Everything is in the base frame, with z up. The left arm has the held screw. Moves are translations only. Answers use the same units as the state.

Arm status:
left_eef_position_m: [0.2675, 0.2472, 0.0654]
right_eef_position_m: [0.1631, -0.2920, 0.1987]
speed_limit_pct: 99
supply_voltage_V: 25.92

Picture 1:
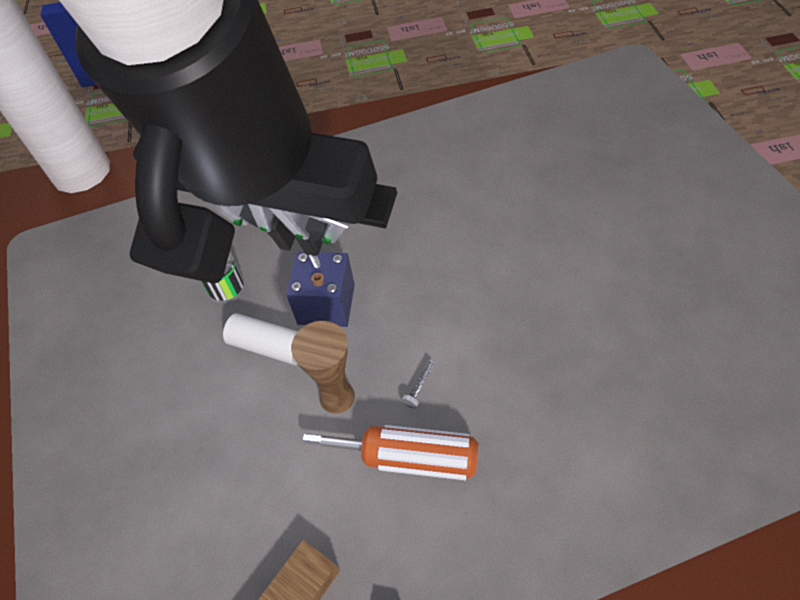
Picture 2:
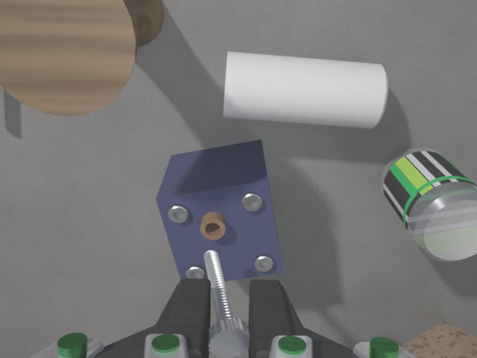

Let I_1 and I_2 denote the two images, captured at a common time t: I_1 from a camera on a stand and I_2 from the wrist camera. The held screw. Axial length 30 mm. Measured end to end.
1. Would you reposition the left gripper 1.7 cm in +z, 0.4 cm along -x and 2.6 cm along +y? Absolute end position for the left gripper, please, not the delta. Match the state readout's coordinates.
[0.2635, 0.2732, 0.0824]
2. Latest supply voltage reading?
25.92 V
